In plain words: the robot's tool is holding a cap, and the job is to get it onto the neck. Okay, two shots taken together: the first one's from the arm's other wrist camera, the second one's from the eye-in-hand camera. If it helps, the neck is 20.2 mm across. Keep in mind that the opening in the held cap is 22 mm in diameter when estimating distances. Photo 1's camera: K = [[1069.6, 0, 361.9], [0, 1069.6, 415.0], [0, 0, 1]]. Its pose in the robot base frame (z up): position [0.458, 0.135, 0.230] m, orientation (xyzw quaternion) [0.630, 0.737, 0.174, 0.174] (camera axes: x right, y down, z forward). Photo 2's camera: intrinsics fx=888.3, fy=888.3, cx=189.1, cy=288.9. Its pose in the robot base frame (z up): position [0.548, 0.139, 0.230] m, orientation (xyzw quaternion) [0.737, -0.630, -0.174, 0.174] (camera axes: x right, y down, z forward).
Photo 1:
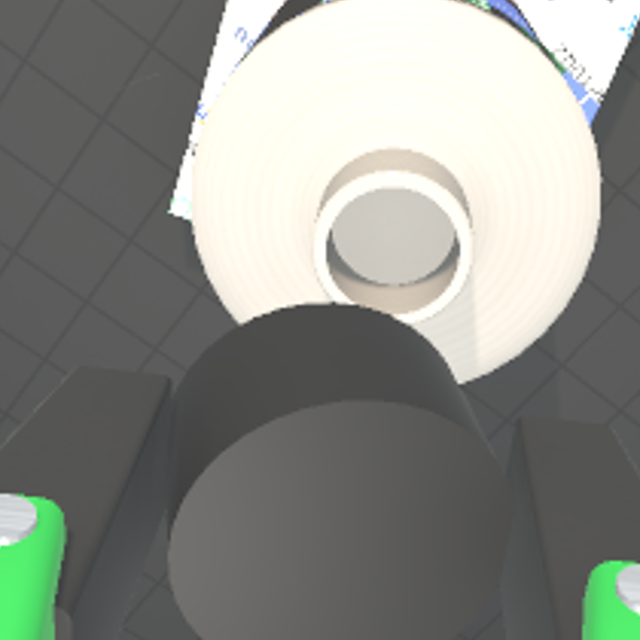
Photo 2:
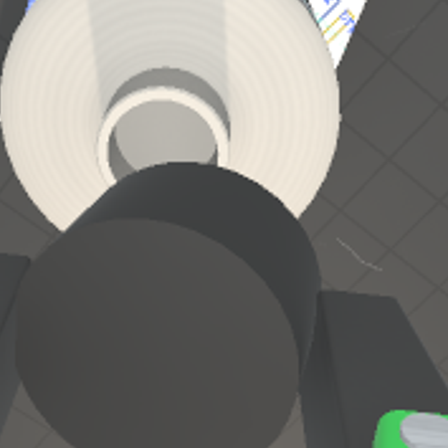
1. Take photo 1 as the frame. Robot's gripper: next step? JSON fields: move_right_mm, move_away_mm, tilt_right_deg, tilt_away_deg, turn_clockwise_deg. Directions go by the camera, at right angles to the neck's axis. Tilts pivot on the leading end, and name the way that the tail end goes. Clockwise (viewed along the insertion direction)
{"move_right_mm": 6.0, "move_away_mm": -2.1, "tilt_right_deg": -13, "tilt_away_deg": -2, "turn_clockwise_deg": 0}
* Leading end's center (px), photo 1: (316, 438)
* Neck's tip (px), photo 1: (392, 252)
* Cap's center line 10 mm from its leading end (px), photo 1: (333, 504)
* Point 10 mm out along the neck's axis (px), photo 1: (391, 282)
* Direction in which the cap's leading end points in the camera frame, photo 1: [-0.18, -0.51, 0.84]
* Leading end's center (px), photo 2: (194, 283)
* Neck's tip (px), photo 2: (162, 154)
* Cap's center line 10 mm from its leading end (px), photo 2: (168, 327)
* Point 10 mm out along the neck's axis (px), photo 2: (157, 179)
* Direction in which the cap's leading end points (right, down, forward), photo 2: [0.25, -0.42, 0.87]
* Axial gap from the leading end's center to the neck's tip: 43.4 mm
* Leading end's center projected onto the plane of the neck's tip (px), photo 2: (204, 144)
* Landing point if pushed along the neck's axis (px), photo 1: (342, 264)
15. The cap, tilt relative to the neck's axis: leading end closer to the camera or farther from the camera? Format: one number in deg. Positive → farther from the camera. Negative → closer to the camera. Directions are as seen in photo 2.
1
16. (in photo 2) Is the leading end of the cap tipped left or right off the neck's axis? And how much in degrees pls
13° right
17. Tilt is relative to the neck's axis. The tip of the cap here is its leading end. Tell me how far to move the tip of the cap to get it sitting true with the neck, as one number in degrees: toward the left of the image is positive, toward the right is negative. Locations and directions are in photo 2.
13°
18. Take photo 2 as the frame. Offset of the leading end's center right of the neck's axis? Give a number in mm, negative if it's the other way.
5.9
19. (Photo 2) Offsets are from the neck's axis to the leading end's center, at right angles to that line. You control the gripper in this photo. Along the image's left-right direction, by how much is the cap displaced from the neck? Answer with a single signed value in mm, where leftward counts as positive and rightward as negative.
-5.9 mm
